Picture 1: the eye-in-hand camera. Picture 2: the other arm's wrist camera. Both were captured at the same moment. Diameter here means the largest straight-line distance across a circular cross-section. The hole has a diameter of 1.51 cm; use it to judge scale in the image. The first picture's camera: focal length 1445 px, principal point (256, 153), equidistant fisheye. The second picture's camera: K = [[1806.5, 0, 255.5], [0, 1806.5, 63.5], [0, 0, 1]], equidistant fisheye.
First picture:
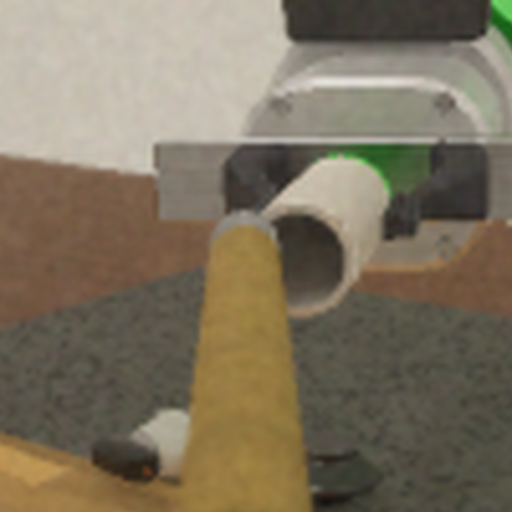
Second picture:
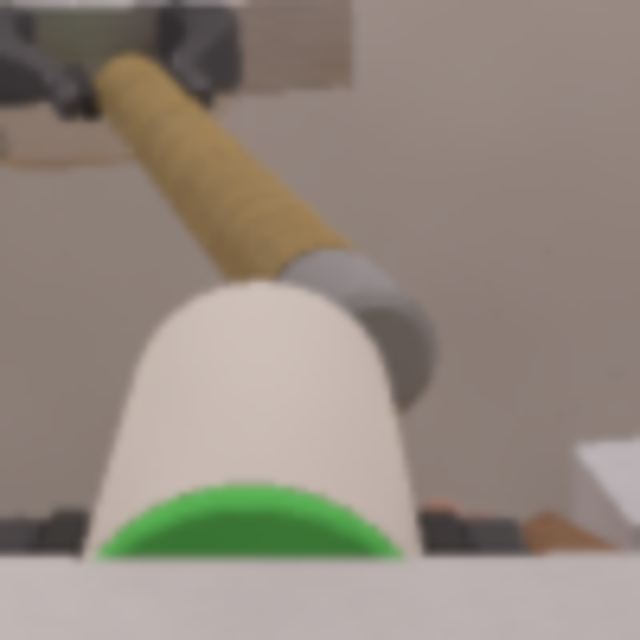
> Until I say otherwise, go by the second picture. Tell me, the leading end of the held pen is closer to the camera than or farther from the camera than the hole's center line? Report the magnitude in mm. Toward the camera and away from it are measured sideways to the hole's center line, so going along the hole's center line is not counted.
2.4 mm closer

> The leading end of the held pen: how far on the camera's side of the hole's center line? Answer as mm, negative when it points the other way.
2.4

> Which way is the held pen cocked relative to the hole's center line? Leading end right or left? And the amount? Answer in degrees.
12 degrees right

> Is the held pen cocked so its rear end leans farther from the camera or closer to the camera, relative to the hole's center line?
closer

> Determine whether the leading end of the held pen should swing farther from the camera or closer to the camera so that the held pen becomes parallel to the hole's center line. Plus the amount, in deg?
3 degrees closer
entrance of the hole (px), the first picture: (298, 260)
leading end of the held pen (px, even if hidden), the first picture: (244, 242)
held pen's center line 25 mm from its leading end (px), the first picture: (244, 274)
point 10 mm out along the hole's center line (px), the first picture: (286, 275)
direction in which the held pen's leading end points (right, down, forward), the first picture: [-0.01, -0.12, 0.99]
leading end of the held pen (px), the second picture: (374, 361)
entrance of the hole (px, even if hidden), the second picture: (261, 406)
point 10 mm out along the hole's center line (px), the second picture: (262, 369)
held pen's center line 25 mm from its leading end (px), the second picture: (297, 276)
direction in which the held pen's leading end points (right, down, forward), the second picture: [0.20, 0.14, -0.97]
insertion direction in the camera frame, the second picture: [-0.01, 0.10, -0.99]
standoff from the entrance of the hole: 1.1 mm
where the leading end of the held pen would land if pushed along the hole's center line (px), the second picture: (375, 365)
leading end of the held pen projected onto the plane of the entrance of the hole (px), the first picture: (246, 240)
